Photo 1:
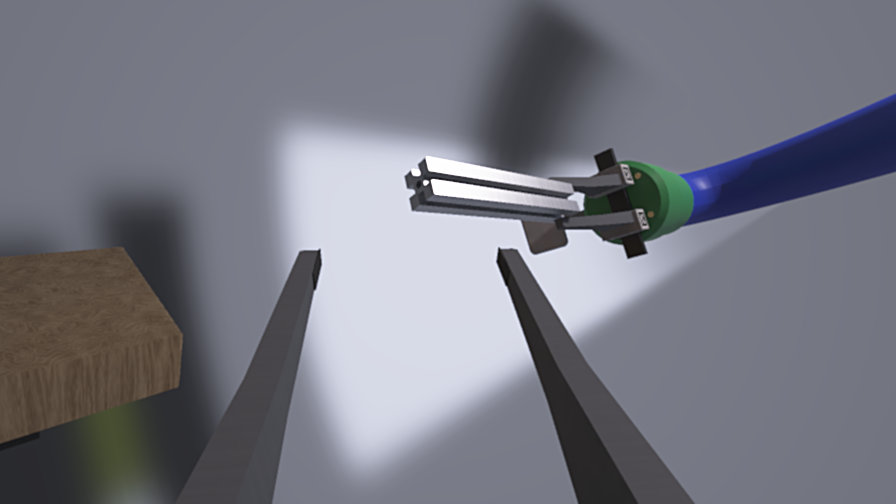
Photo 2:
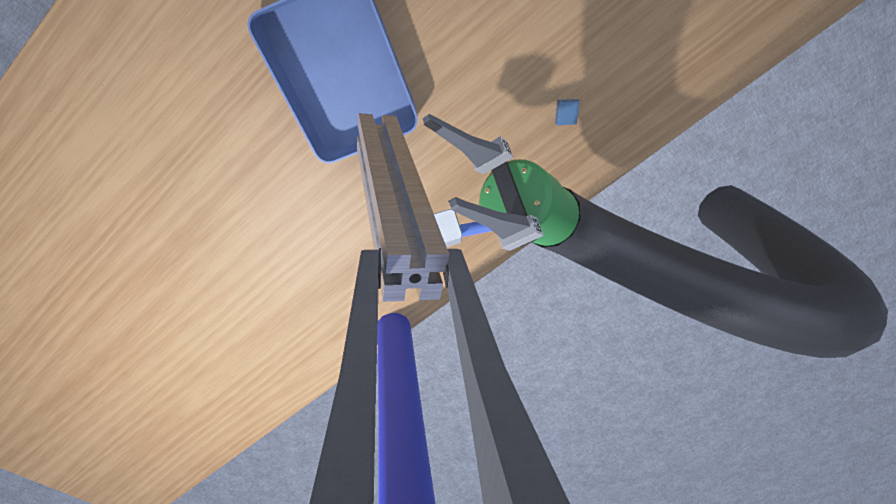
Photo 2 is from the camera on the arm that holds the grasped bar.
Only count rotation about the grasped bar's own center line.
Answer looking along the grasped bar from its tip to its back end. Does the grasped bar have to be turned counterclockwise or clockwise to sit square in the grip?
Clockwise

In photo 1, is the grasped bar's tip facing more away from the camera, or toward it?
Toward

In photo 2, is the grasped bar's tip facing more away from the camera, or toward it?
Away

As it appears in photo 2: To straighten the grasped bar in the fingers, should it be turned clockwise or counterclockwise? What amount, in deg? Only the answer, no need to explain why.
Counterclockwise, 5.2 deg
